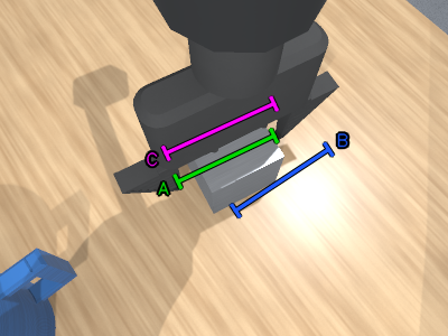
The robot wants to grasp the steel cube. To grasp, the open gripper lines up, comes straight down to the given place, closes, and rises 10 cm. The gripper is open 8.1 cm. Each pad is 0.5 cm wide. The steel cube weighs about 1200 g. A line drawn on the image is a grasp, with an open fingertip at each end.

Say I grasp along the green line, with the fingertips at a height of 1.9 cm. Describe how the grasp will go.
It's held firmly, and lifts cleanly.
